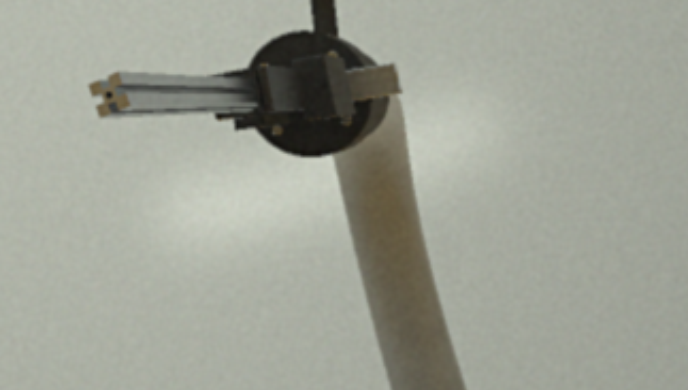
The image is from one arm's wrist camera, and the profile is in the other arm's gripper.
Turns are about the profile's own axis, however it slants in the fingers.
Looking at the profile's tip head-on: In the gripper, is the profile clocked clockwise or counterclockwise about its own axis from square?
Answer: Counterclockwise

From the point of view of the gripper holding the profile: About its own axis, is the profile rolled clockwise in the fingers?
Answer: Yes
